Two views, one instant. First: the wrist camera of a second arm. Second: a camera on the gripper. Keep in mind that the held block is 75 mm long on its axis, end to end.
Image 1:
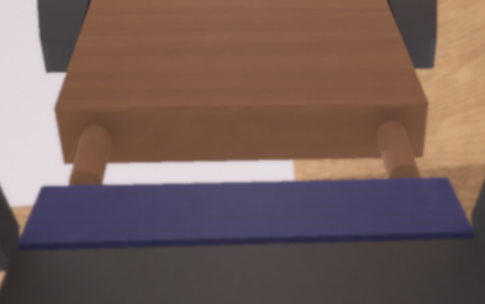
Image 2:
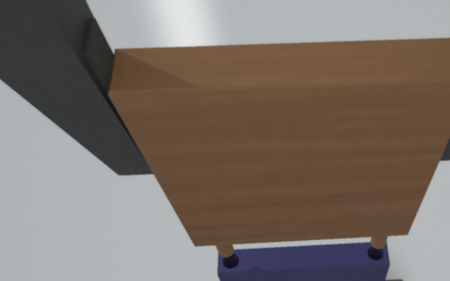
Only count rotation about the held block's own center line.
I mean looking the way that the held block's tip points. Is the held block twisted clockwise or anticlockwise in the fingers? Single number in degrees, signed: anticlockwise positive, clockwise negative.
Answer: 0
